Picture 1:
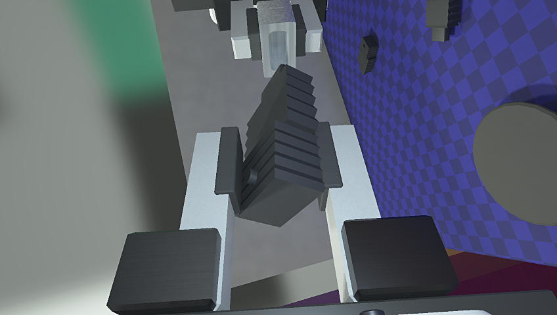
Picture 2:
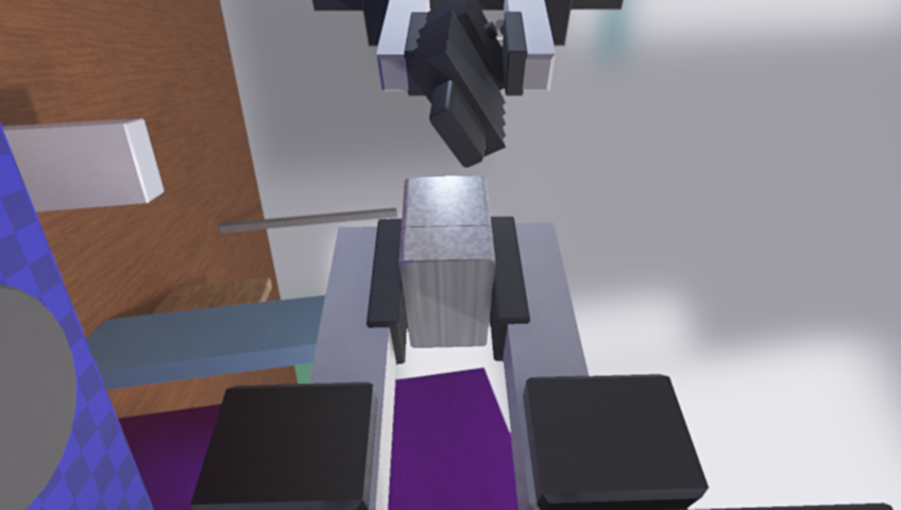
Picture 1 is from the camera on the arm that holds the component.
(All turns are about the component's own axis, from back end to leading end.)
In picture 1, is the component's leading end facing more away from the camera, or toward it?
Away
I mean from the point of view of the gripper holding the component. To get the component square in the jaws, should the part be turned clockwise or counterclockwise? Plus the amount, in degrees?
31° counterclockwise
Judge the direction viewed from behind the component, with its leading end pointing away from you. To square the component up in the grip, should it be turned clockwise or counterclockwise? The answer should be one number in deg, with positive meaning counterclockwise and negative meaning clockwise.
31
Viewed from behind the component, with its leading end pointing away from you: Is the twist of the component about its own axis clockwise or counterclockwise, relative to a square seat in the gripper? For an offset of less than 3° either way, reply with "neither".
Clockwise
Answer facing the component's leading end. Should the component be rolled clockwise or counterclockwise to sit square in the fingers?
Clockwise
